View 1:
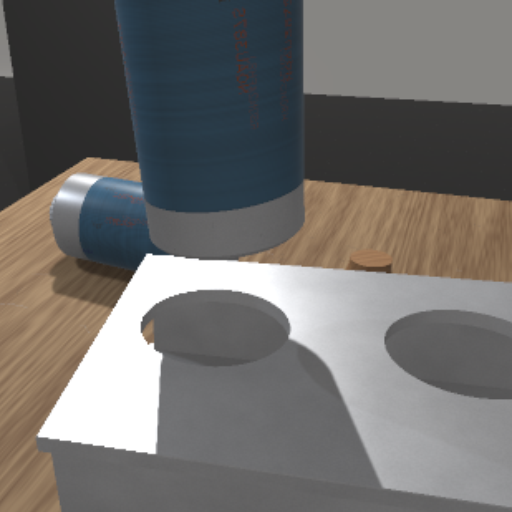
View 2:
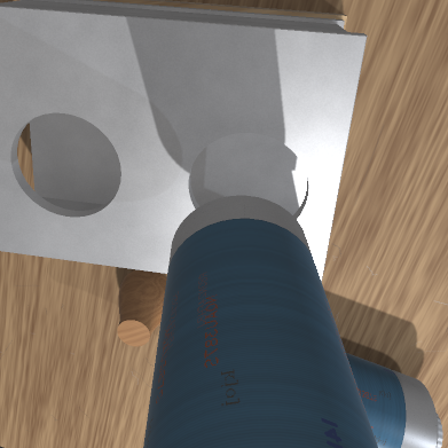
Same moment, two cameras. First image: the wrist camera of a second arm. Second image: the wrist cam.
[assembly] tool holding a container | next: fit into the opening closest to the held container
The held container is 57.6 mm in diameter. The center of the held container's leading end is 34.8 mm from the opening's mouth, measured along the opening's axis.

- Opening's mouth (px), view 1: (214, 324)
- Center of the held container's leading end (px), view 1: (226, 230)
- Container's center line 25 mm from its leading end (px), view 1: (220, 162)
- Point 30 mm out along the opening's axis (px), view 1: (216, 254)
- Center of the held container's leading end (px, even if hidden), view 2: (238, 252)
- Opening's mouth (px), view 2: (247, 188)
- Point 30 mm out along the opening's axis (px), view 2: (245, 223)
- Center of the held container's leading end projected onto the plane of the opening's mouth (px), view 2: (242, 207)
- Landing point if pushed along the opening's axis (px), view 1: (223, 310)
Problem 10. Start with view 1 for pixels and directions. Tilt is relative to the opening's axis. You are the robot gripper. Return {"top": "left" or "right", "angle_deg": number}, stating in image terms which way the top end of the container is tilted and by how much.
{"top": "left", "angle_deg": 6}
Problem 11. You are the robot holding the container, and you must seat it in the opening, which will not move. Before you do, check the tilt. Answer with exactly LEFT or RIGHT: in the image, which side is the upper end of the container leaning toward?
LEFT
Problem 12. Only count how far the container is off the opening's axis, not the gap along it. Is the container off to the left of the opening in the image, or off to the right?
It's off to the right.
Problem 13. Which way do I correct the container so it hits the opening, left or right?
left
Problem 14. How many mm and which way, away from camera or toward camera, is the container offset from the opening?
10.9 mm away from the camera.
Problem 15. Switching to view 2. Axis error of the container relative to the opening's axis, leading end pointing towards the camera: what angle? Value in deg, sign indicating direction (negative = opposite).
1
